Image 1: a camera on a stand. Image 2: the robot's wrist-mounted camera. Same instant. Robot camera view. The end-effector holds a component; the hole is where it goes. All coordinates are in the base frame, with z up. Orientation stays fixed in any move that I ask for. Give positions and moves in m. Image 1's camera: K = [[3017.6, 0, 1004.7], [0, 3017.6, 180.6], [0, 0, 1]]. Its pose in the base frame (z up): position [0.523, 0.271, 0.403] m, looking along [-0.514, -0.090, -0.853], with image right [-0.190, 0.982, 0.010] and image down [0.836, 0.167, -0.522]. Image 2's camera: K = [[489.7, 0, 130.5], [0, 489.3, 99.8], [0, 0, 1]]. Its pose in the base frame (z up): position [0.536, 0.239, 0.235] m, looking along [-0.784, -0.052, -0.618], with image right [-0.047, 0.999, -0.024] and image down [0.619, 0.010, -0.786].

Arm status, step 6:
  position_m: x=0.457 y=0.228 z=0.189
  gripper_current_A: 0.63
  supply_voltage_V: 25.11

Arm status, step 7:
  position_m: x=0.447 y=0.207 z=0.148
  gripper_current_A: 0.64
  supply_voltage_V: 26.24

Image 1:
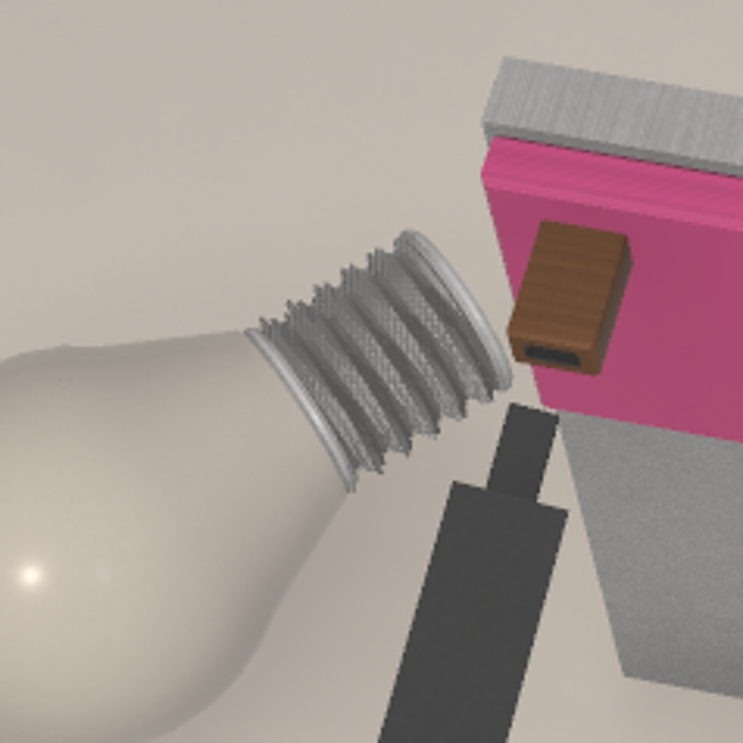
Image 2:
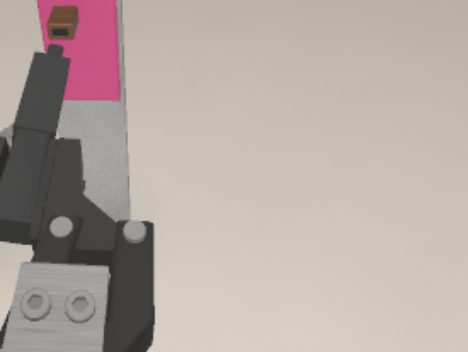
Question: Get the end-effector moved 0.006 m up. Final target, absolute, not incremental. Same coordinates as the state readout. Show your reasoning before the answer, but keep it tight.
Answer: Now at x=0.447 y=0.207 z=0.148
Move by x=0.000 y=0.000 z=0.006
x: 0.447 + 0.000 = 0.447
y: 0.207 + 0.000 = 0.207
z: 0.148 + 0.006 = 0.154
=> x=0.447 y=0.207 z=0.154
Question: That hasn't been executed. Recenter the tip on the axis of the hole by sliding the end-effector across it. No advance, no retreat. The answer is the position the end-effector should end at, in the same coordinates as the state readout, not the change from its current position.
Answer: x=0.447 y=0.208 z=0.151
